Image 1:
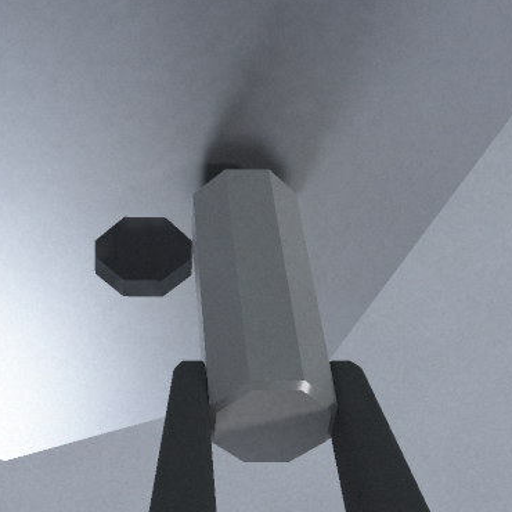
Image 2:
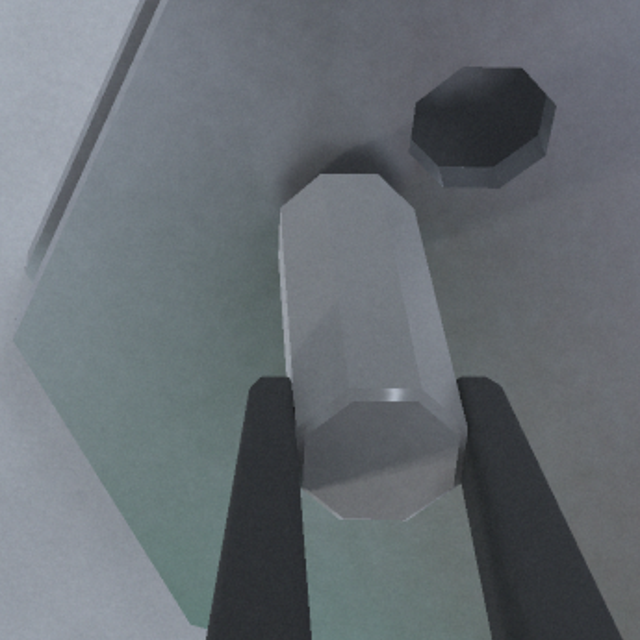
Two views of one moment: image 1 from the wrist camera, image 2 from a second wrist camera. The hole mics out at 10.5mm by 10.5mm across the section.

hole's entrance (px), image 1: x=143, y=258
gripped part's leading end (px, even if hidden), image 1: x=242, y=207
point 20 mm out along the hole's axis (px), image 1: x=144, y=384
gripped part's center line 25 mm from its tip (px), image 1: x=267, y=394
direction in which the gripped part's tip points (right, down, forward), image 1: [-0.01, -0.71, 0.71]
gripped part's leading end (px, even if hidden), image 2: x=345, y=229
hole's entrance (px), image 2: x=481, y=129
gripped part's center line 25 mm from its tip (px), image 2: x=374, y=426
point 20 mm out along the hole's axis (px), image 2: x=531, y=291
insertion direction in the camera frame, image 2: [0.00, -0.63, 0.77]
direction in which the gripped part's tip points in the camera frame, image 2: [0.01, -0.55, 0.83]
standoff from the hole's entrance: 2 mm
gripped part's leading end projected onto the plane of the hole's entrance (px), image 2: x=342, y=214
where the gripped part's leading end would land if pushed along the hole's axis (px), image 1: x=241, y=196

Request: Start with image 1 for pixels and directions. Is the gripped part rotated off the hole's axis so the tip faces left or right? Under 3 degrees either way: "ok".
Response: ok

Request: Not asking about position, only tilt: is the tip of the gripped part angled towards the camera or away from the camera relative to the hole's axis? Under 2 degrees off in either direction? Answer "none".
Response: towards

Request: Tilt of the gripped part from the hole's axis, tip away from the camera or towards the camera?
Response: towards

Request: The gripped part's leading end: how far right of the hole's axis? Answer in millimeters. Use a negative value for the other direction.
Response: 11

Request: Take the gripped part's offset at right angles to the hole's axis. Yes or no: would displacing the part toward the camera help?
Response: No
